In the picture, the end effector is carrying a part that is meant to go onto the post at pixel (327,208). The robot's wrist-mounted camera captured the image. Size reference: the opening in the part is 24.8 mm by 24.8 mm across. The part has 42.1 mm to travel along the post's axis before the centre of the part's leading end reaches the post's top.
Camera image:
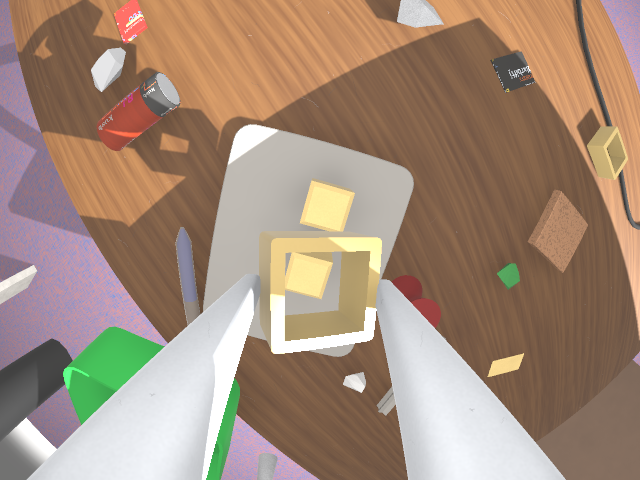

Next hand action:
Tilt the part's tail end 20.7° to the left and 7.7° toward the bottom of the picture, pivoting on its leading end. Turn it 12.1° clockwise, as seen from its tail end. Move the part 8 mm to the right and 17 mm toward the top of the picture. Then slide it straight on.

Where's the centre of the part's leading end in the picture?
[306, 279]

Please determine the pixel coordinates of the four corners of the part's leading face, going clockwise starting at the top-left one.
[259, 231], [352, 231], [346, 318], [259, 327]

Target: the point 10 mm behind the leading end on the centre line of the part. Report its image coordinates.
[317, 287]

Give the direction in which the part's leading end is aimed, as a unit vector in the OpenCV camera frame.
[-0.34, -0.16, 0.93]

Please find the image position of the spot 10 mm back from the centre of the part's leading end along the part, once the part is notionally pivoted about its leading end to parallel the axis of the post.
[305, 292]

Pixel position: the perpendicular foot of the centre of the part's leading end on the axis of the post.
[331, 230]
